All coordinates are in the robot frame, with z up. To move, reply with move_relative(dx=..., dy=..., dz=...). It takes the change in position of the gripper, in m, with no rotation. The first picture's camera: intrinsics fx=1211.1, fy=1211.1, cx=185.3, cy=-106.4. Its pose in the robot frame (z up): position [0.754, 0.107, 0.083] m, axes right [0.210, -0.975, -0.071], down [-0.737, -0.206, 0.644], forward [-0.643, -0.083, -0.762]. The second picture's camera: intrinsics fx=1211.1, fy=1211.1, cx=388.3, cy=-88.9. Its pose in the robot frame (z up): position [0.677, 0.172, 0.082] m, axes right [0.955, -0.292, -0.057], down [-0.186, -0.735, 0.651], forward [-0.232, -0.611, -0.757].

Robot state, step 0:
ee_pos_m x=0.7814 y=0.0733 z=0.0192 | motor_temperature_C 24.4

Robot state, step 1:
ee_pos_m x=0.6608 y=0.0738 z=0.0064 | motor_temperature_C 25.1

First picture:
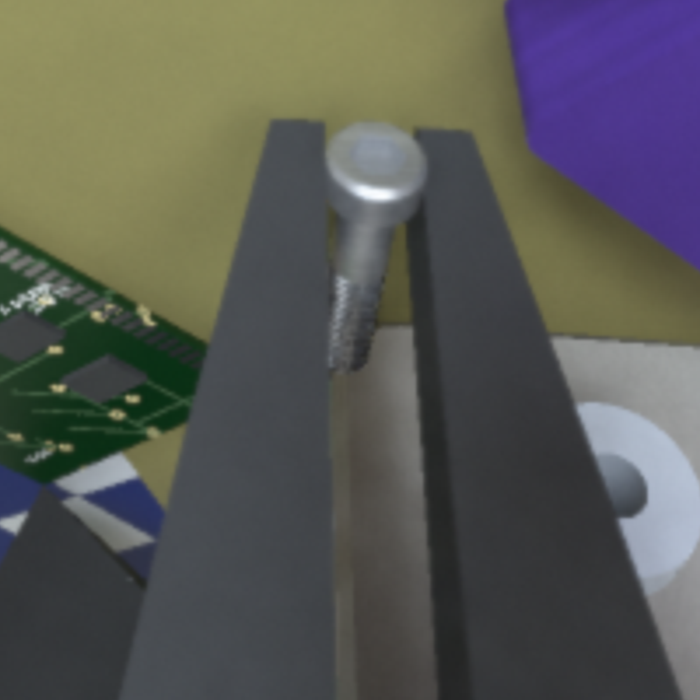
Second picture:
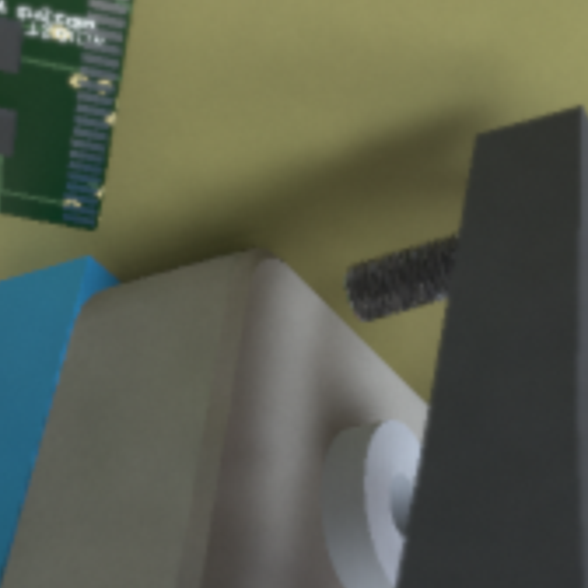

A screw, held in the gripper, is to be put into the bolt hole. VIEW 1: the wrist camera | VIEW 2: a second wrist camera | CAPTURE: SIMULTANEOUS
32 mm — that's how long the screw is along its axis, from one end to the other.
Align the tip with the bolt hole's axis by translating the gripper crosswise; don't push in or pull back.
move_relative(dx=0.0059, dy=-0.0292, dz=0.0075)
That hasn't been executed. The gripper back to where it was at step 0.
move_relative(dx=0.1206, dy=-0.0005, dz=0.0128)
